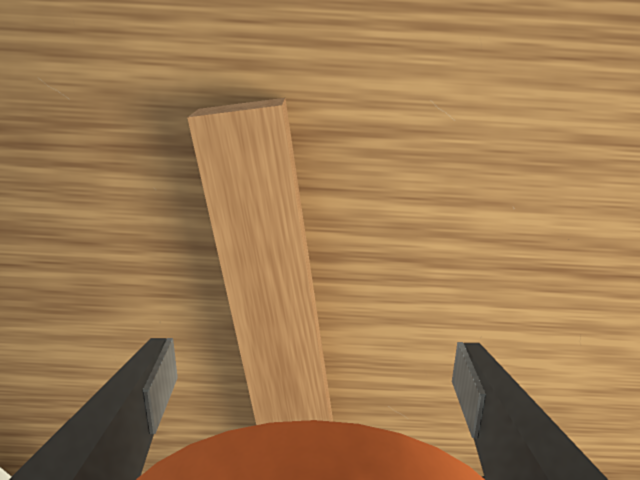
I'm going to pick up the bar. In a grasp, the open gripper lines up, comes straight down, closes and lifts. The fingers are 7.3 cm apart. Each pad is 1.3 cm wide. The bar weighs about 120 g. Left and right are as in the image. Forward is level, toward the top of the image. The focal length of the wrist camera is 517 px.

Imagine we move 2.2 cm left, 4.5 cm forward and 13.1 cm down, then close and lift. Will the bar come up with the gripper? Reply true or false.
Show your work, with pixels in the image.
Open fingertips: (189, 103) and (348, 106)
Their height above the table: 0.9 cm
Way in: clear.
The fingers overlap it by 1.4 cm from their tips.
Width at the pads: 4.1 cm
Once gripped, the pads press on it head-on.
Weight: about 120 g
Center of mass: (275, 310), 10.7 cm horizontally from the middle of where it's gripped
The pads can hold that.
Answer: true

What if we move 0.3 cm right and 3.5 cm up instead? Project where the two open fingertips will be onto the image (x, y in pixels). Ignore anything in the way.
(147, 462) and (511, 467)

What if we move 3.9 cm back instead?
(190, 468) and (440, 471)

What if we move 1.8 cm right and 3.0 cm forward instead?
(235, 253) and (540, 257)

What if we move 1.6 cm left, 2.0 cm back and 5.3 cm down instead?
(176, 317) and (372, 319)
